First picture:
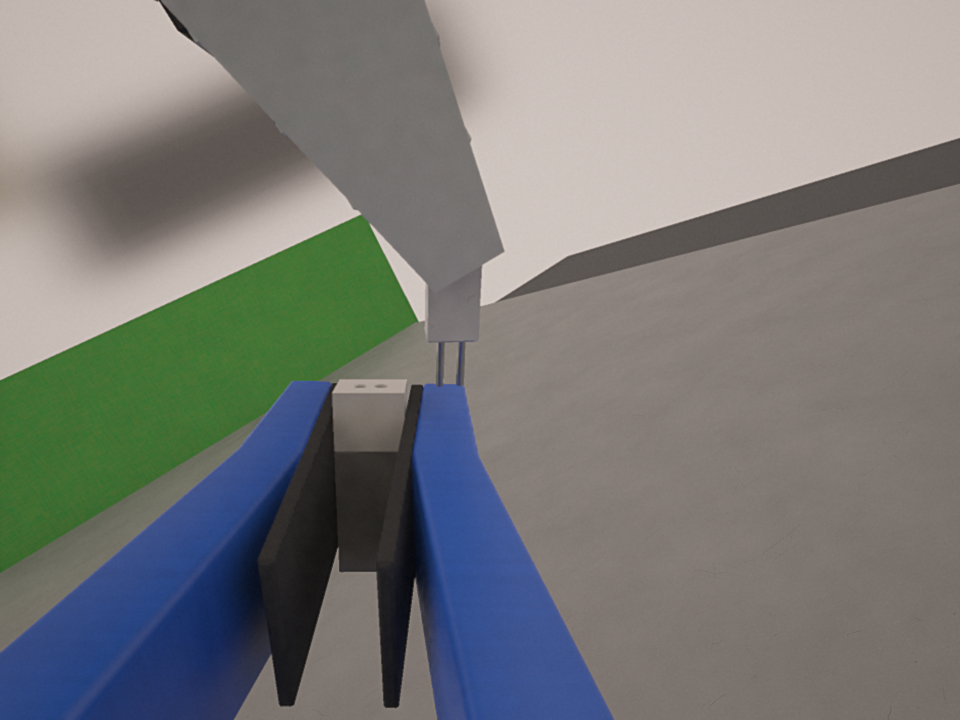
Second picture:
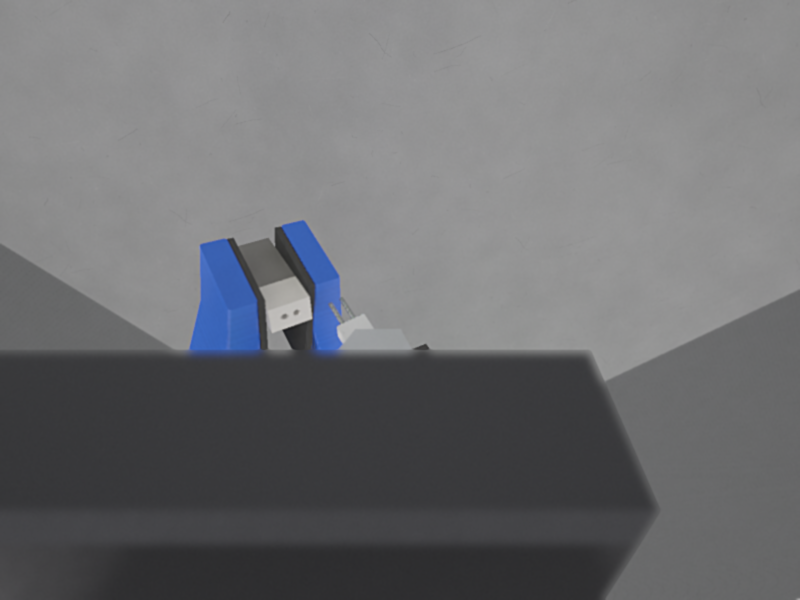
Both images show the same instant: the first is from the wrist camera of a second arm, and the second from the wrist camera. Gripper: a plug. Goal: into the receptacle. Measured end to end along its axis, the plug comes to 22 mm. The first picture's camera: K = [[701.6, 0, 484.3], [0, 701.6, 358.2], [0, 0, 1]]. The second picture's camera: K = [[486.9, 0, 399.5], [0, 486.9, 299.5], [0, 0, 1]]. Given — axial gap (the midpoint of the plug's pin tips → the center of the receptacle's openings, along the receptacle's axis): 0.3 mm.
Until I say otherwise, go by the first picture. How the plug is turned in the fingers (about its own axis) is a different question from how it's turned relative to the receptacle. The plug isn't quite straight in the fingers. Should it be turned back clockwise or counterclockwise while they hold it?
It should be turned back clockwise, 7 degrees.

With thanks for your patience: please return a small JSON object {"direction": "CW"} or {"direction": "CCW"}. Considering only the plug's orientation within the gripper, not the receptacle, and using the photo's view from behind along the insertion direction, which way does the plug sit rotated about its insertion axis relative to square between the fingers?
{"direction": "CCW"}

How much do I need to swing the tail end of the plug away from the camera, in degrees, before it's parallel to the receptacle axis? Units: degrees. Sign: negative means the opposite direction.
12

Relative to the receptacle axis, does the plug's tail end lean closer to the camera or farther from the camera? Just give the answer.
Closer

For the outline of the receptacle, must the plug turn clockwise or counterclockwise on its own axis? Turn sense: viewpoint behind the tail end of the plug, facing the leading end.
Clockwise

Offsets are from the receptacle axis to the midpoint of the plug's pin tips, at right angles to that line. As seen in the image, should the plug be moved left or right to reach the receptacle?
Left

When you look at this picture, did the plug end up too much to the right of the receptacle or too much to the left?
right

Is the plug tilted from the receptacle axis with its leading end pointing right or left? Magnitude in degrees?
1° left
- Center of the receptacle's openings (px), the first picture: [371, 386]
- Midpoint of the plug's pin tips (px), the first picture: [449, 384]
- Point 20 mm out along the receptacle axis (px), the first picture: [366, 221]
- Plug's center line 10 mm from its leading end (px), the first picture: [452, 309]
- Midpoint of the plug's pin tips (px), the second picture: [335, 301]
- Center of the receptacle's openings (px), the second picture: [290, 314]
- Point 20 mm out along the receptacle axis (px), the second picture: [333, 383]
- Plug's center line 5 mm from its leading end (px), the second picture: [346, 318]
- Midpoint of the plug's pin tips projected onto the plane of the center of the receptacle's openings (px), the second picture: [335, 300]
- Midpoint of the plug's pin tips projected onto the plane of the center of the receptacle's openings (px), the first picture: [449, 386]
